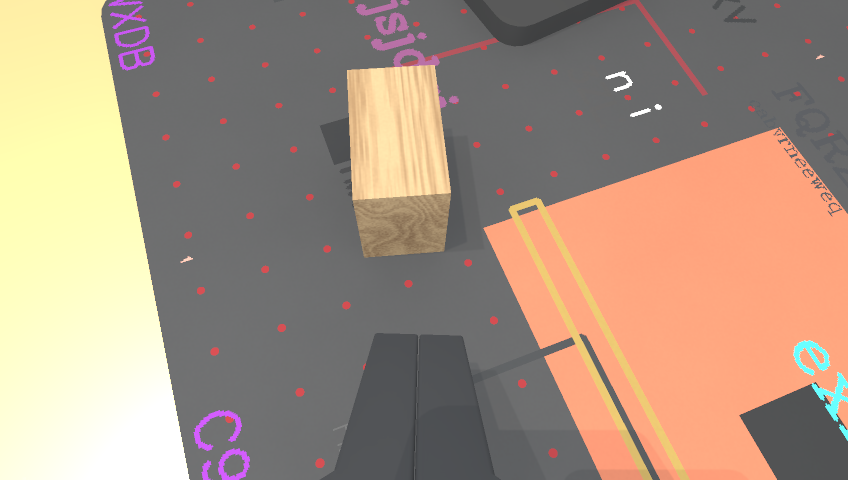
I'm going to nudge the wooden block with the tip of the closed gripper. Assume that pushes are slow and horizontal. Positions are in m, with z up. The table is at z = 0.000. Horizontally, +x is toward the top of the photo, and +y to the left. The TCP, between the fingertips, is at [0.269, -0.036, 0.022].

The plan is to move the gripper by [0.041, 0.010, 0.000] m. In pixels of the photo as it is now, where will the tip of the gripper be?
[373, 203]

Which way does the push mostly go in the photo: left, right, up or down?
up

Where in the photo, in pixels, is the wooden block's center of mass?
[397, 165]

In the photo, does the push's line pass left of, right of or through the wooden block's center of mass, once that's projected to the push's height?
Left of it

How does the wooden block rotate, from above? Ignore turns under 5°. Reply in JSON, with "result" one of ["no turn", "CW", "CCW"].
{"result": "CW"}

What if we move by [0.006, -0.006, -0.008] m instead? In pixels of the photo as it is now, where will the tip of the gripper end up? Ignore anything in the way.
[443, 364]

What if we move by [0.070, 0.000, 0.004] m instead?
[418, 92]

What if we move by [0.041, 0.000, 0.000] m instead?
[418, 204]

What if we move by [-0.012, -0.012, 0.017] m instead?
[489, 440]
